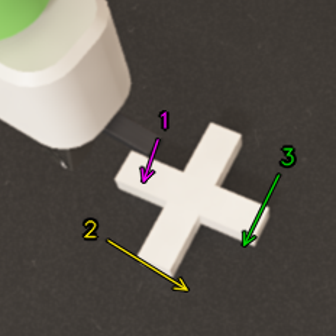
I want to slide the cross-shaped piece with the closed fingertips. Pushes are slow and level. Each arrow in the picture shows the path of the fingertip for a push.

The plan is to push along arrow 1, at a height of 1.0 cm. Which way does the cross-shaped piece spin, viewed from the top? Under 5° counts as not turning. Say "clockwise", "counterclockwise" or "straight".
counterclockwise

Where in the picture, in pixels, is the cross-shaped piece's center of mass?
(192, 197)

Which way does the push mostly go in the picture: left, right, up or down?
down

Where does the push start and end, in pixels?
From (158, 139) to (143, 181)
